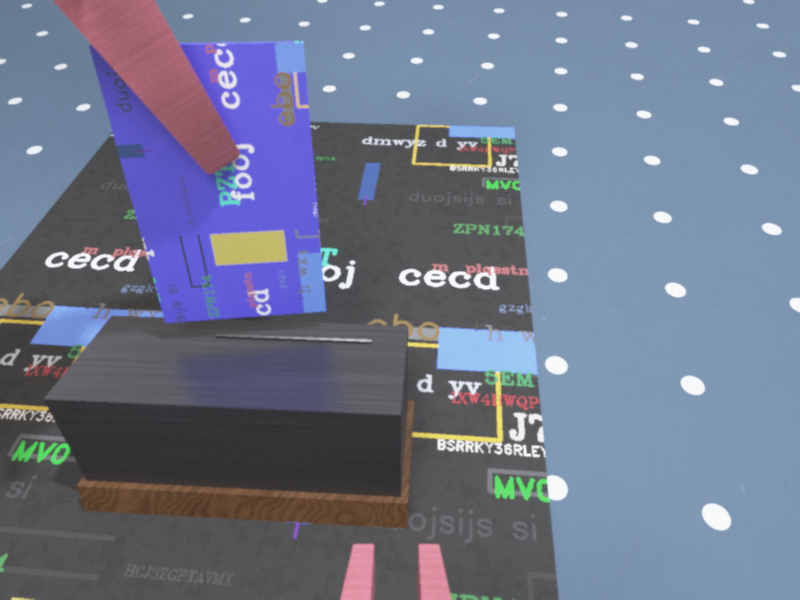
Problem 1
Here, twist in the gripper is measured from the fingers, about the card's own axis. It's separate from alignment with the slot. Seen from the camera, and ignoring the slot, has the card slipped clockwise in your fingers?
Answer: Yes
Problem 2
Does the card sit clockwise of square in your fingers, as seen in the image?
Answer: Yes
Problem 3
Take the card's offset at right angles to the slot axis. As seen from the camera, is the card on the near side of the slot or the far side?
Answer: far
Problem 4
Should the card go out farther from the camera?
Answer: No
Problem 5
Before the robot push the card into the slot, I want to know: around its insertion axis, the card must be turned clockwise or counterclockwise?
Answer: Clockwise
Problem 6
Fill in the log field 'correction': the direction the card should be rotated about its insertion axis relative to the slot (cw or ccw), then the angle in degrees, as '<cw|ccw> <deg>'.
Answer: cw 11
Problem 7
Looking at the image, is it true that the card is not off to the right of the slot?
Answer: Yes
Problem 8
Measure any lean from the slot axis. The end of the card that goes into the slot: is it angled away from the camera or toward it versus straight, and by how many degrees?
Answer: Toward the camera, 3°
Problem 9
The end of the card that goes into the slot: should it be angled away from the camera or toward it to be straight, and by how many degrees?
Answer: Away from the camera, 3°
